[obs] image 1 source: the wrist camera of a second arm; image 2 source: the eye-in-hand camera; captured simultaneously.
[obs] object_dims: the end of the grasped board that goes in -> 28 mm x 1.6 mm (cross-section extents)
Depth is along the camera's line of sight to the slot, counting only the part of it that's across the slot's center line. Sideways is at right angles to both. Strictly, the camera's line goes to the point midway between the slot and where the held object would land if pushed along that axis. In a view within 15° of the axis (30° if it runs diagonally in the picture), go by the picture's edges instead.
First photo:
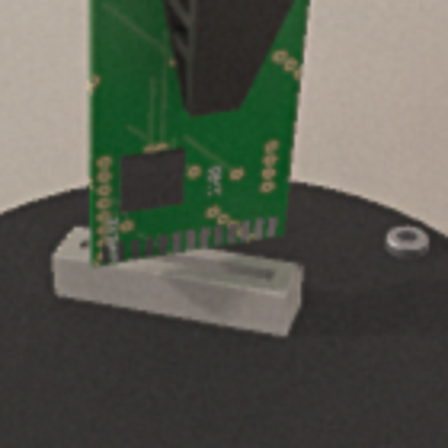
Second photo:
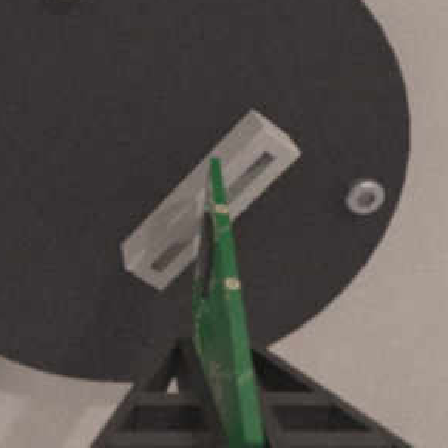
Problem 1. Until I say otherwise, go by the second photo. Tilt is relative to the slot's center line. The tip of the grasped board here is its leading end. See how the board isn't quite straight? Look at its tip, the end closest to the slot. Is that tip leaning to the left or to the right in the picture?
Right
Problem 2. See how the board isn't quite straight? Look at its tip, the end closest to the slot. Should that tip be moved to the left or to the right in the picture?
Left
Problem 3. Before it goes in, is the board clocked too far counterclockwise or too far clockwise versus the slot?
counterclockwise
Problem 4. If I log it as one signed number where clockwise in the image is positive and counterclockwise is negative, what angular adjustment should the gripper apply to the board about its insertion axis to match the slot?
36°
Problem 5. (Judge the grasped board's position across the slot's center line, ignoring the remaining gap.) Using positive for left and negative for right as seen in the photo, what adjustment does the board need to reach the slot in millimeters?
-2 mm
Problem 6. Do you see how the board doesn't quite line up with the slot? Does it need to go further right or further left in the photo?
It needs to go further right.
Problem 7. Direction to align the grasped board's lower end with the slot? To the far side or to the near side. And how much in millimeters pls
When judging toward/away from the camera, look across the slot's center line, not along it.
near side, 1 mm
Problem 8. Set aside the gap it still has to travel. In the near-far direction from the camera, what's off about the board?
It's too far from the camera.
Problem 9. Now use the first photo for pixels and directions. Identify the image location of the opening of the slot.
(176,258)
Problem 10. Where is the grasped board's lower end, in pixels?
(188,248)
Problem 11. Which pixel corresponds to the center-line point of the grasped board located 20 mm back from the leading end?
(194,134)
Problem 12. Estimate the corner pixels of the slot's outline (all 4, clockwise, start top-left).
(85,238), (276,270), (271,280), (78,246)
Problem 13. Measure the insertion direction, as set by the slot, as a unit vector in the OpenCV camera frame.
[-0.01, 0.82, 0.57]
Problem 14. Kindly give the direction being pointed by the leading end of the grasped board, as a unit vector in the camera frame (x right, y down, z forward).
[-0.09, 0.72, 0.68]
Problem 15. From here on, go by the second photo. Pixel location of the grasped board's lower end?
(205,229)
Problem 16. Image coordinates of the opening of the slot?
(210,214)
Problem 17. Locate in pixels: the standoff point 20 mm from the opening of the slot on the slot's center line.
(243,295)
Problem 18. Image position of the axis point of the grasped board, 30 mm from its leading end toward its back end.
(218,372)
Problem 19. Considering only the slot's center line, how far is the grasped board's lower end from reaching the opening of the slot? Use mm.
2 mm
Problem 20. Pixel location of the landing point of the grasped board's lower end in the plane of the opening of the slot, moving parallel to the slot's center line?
(202,221)
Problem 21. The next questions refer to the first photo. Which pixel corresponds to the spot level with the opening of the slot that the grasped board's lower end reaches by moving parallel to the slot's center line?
(188,261)
